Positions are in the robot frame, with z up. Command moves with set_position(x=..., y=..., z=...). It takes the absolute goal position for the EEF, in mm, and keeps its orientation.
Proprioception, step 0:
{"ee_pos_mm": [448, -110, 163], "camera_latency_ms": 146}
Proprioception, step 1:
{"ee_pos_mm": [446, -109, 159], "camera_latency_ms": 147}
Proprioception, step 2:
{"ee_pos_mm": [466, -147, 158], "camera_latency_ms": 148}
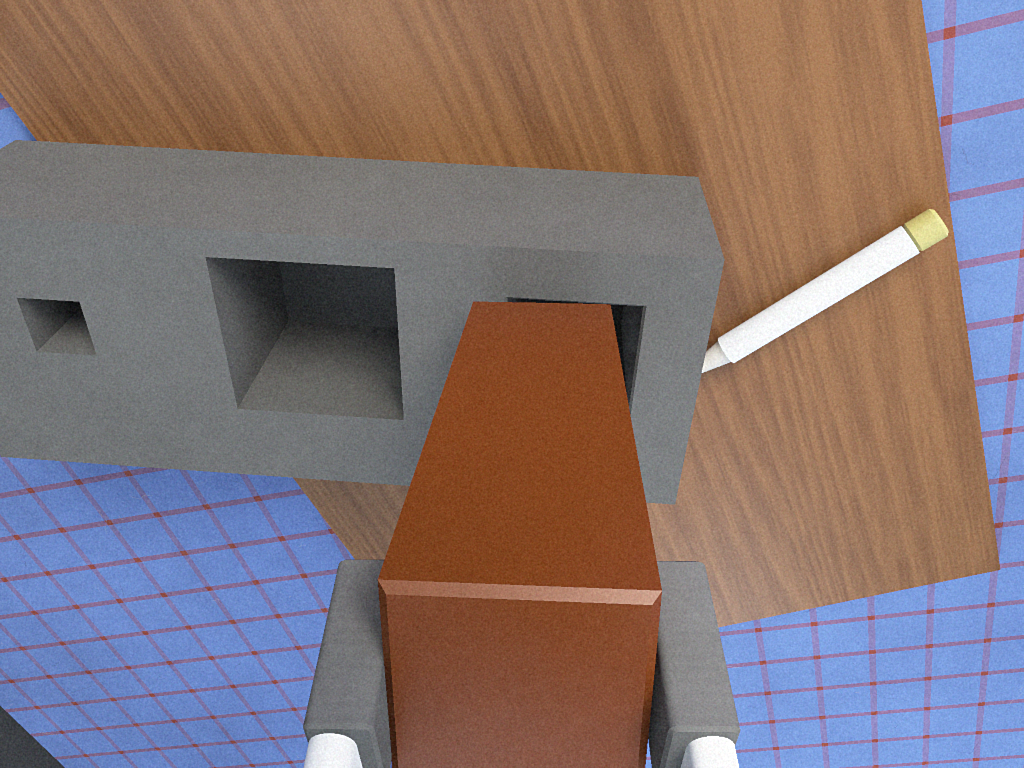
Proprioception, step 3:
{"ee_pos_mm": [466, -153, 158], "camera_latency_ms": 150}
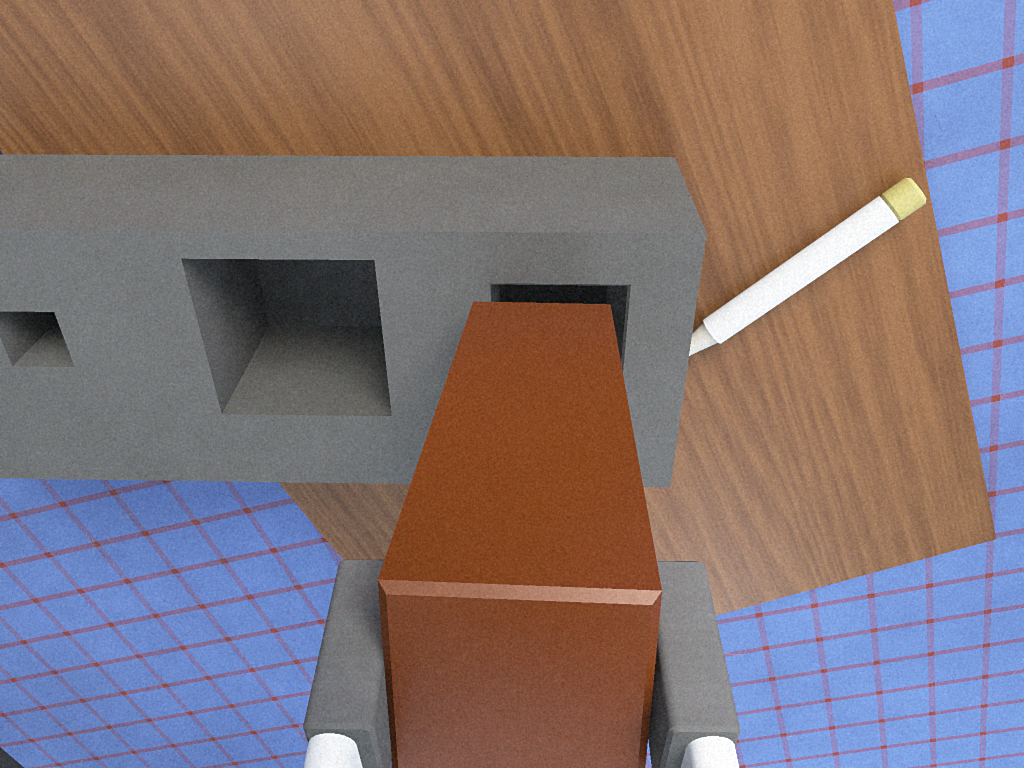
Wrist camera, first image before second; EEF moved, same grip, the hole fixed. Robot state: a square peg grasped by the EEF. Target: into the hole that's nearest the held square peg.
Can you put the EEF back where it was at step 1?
set_position(x=446, y=-109, z=159)
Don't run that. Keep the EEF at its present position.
set_position(x=466, y=-153, z=158)
